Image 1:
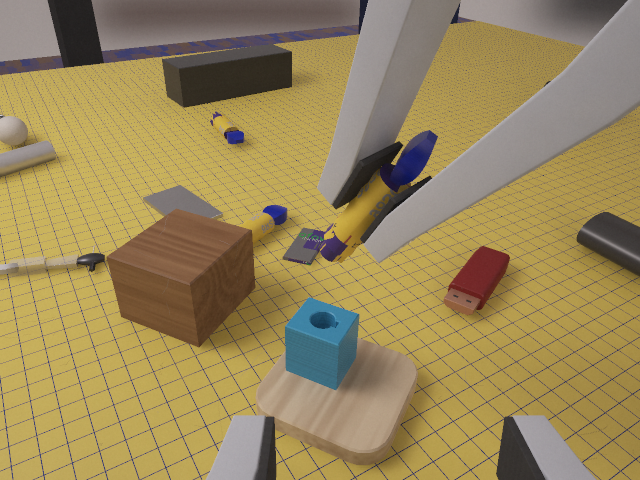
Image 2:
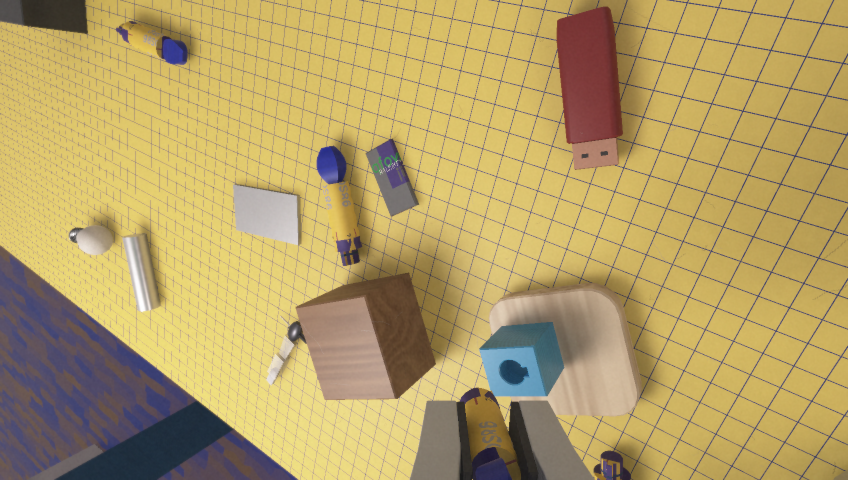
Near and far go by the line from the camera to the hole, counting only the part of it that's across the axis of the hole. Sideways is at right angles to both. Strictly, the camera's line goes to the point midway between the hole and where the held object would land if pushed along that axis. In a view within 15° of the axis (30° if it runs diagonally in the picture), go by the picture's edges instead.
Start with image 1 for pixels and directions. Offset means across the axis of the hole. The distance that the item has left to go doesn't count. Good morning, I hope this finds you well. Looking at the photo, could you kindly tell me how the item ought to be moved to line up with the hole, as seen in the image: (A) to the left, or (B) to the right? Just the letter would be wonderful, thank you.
A
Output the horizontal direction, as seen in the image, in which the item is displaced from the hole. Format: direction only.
right
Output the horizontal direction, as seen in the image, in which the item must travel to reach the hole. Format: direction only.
left
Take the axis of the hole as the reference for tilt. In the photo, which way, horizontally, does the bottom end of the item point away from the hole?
Left
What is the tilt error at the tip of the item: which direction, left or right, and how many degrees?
Left, 29°
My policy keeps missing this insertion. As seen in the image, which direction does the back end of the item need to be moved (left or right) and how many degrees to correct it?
Left, 29 degrees
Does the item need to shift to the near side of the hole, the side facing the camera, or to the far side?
near
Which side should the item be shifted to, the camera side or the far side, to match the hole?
The camera side, 3.7 mm.
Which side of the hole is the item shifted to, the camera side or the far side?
The far side, 3.7 mm.
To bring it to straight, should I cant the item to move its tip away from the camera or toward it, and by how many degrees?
Tip toward the camera, 14°
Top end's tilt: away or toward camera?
toward
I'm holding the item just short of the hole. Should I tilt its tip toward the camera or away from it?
Toward the camera.
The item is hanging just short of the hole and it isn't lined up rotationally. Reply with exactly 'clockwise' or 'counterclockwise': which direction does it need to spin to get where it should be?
clockwise
